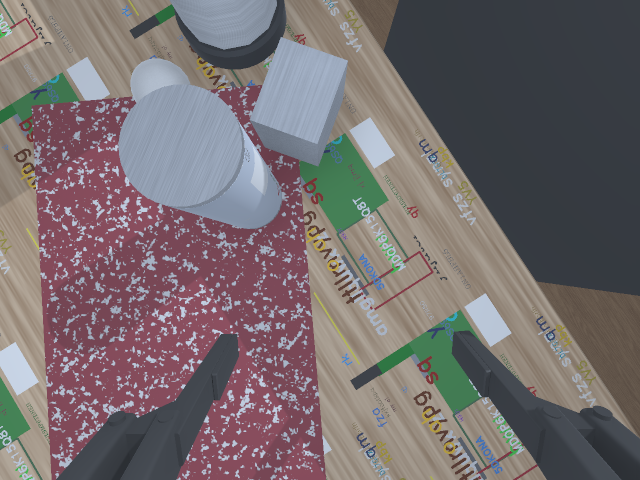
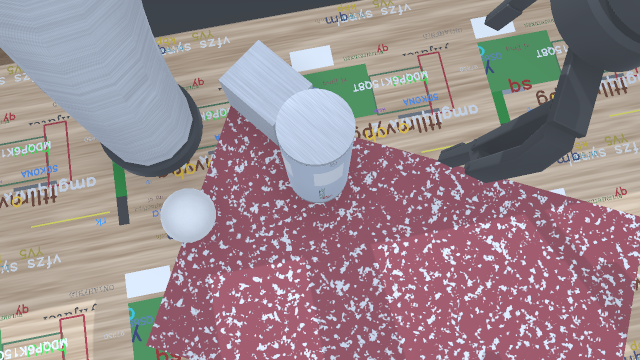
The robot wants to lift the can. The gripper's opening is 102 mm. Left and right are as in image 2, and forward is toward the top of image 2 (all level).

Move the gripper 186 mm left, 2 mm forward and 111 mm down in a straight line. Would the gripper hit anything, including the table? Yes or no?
Yes
